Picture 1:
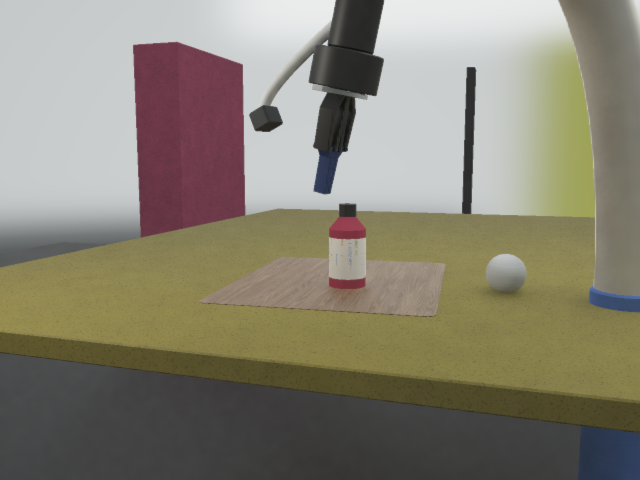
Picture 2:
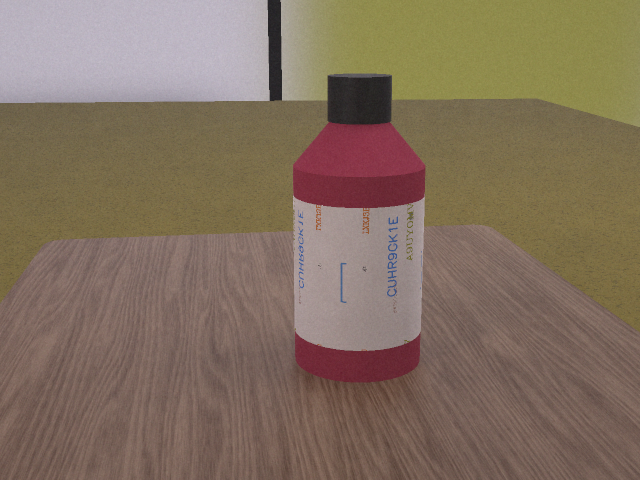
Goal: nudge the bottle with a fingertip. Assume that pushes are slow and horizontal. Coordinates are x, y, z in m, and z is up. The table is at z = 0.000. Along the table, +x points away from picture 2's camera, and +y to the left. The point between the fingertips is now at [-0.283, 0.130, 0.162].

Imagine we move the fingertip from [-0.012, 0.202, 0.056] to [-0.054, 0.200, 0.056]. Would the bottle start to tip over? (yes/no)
no
